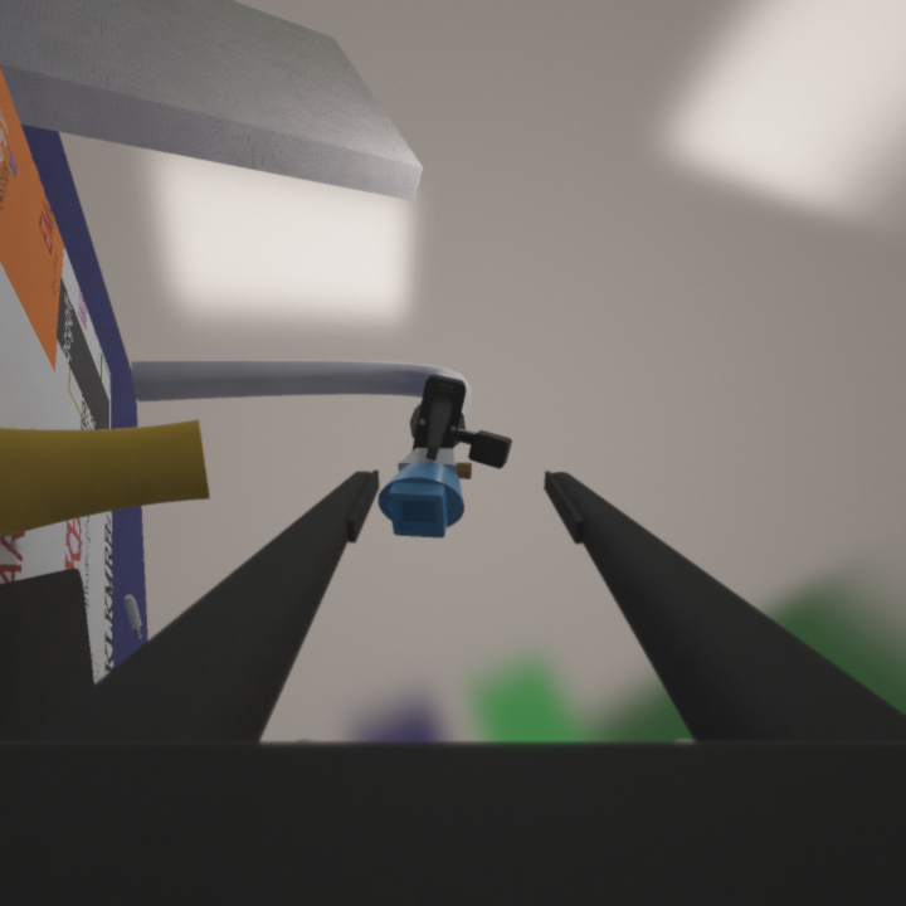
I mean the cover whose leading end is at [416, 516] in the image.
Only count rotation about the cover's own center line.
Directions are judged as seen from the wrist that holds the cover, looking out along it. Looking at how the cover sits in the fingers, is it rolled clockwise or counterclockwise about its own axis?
Clockwise

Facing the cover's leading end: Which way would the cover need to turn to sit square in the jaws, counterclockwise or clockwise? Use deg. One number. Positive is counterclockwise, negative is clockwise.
-12.9

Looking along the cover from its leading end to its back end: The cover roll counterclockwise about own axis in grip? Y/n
Yes
